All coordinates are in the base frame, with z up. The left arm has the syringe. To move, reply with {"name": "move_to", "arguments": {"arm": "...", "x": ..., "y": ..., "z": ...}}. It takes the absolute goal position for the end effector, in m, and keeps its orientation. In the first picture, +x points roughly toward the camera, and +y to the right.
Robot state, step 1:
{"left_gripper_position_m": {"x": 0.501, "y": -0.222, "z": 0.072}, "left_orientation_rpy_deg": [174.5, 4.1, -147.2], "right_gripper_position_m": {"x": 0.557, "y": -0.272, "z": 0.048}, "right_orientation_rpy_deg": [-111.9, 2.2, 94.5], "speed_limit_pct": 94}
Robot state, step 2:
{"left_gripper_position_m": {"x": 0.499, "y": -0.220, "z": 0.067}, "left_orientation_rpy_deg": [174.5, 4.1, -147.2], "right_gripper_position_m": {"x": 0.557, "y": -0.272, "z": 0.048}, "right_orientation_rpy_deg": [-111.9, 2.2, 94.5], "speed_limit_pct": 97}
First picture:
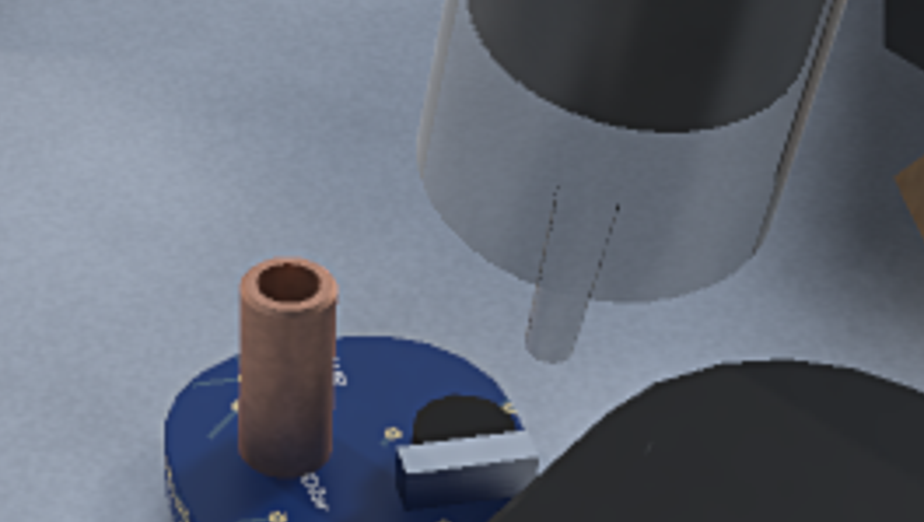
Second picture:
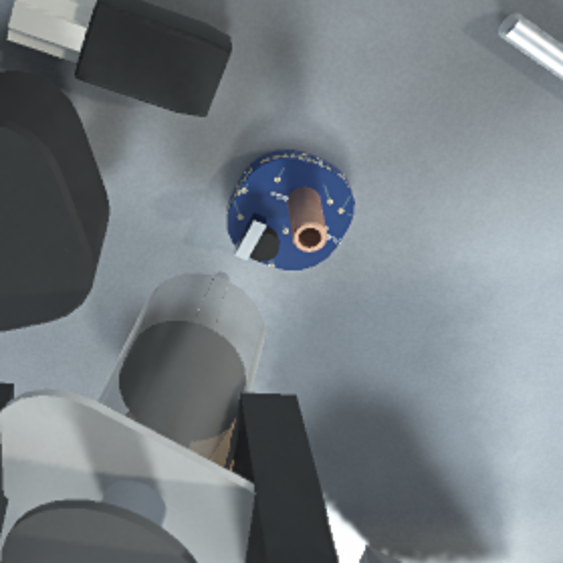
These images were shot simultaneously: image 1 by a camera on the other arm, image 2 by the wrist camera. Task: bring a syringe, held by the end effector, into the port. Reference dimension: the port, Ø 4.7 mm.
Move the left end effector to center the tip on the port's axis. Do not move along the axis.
{"name": "move_to", "arguments": {"arm": "left", "x": 0.490, "y": -0.238, "z": 0.067}}
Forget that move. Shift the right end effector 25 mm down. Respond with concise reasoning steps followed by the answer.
Now at {"x": 0.557, "y": -0.272, "z": 0.048}
Move by {"x": 0.000, "y": 0.000, "z": -0.025}
x: 0.557 + 0.000 = 0.557
y: -0.272 + 0.000 = -0.272
z: 0.048 - 0.025 = 0.023
=> {"name": "move_to", "arguments": {"arm": "right", "x": 0.557, "y": -0.272, "z": 0.023}}
